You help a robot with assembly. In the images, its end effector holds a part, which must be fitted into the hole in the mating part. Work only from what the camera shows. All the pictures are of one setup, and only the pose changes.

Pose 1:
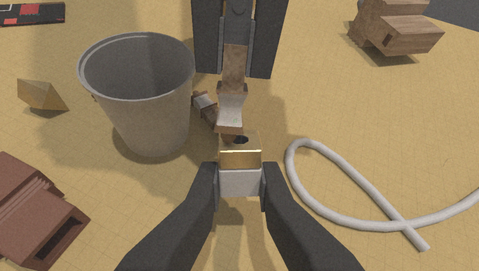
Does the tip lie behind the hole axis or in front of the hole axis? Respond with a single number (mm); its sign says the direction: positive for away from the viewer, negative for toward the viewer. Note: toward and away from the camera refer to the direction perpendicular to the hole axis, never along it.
-1.8
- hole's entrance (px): (239, 139)
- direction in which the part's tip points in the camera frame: [-0.09, 0.87, 0.48]

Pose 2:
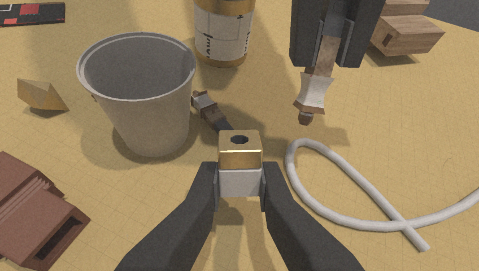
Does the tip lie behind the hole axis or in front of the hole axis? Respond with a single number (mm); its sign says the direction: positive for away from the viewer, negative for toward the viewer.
16.9
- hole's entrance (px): (239, 139)
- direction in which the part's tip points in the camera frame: [-0.16, 0.93, 0.33]
